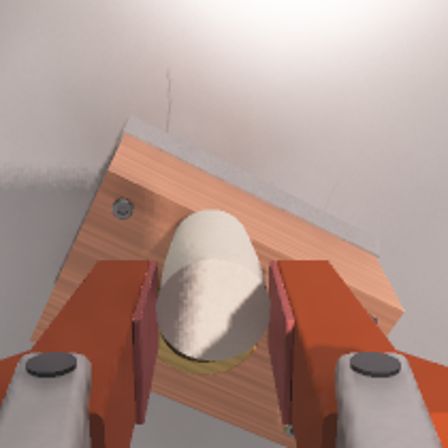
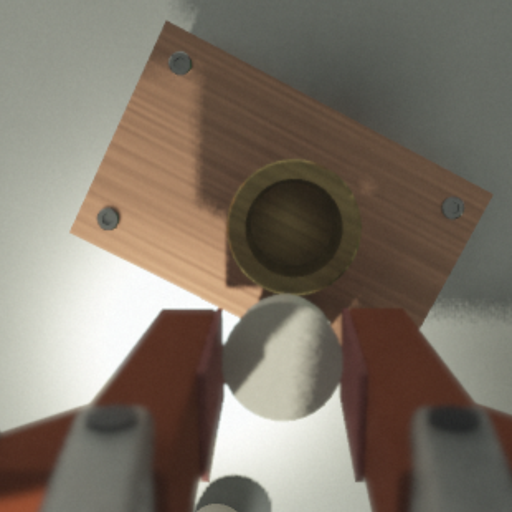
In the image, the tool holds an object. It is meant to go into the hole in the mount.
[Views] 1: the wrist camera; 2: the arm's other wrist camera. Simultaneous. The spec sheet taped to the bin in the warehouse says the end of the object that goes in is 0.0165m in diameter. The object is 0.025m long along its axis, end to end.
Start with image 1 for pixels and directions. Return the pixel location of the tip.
(210, 245)
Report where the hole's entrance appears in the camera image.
(203, 325)
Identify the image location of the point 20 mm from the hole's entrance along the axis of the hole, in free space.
(201, 383)
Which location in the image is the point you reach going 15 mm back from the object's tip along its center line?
(212, 281)
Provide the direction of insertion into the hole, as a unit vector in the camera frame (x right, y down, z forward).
[0.00, -0.43, 0.90]
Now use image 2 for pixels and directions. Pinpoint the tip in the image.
(285, 333)
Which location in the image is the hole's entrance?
(294, 228)
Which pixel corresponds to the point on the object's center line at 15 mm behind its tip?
(283, 349)
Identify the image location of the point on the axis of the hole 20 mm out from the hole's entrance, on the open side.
(296, 233)
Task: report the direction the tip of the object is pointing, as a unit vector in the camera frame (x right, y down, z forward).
[0.02, -0.16, 0.99]
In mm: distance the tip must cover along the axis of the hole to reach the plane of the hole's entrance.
2.2 mm
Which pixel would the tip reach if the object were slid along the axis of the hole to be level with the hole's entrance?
(285, 331)
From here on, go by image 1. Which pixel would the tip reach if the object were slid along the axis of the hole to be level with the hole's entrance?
(210, 240)
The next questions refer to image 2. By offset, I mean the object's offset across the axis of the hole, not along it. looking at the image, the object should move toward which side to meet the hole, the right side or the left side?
the right side
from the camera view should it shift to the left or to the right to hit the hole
to the right
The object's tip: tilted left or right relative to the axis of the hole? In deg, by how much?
1° right
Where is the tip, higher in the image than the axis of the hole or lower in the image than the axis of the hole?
lower
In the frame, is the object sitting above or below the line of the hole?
Below
